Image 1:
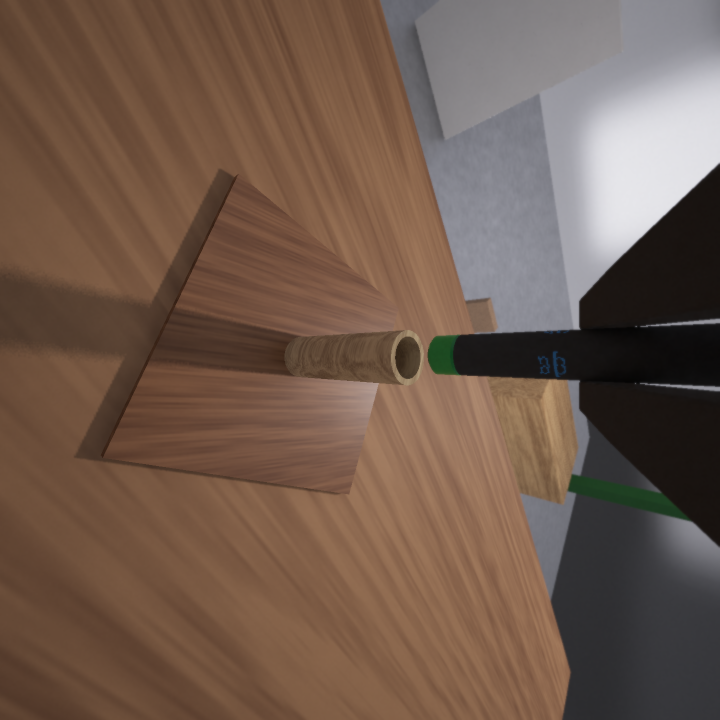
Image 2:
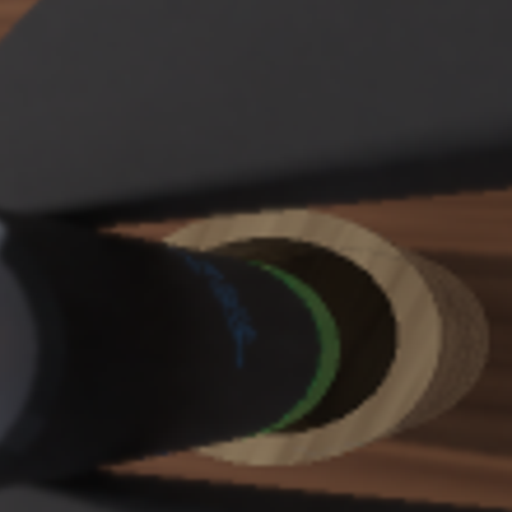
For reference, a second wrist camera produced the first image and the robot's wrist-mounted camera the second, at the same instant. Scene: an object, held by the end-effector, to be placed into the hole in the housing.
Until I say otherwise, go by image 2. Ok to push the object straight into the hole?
No. Shift the object 1.0 mm right and 1.0 mm up in the image. Then guide it straight in.
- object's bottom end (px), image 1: (436, 355)
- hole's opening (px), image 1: (408, 357)
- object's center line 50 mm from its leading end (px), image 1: (615, 355)
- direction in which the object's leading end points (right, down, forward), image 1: [-0.74, 0.00, 0.67]
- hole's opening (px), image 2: (262, 336)
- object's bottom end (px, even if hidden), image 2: (221, 349)
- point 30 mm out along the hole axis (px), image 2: (192, 334)
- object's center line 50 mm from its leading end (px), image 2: (36, 349)
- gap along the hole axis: 11.1 mm
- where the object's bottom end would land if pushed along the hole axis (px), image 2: (246, 349)
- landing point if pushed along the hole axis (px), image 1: (410, 355)
